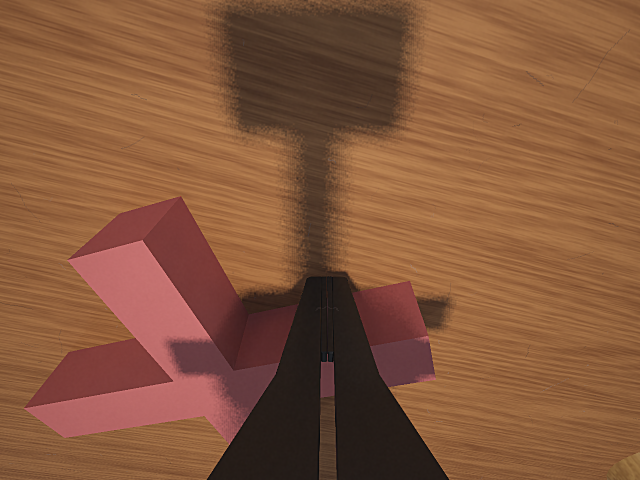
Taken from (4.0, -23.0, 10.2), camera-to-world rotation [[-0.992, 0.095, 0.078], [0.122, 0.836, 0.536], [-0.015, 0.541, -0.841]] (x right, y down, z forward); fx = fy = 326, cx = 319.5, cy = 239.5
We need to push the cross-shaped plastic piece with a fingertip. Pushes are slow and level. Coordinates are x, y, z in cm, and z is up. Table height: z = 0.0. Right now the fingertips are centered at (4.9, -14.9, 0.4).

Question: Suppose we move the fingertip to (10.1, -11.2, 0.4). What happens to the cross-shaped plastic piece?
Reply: It slides along with almost no turn.
